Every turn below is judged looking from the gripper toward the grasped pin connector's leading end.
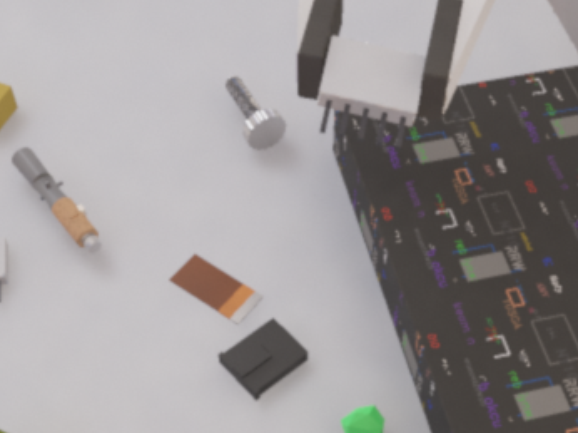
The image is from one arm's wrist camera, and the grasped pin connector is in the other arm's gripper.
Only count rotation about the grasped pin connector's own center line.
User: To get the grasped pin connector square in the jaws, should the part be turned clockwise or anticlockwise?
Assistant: Clockwise

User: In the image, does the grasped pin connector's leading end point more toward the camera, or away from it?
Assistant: Toward
